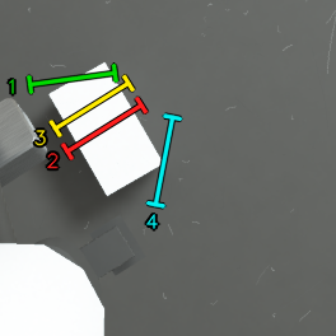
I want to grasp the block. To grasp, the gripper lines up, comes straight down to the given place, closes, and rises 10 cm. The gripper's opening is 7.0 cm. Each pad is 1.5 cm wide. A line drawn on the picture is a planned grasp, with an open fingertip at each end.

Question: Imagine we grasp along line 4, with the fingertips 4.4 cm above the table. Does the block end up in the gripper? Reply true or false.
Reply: false
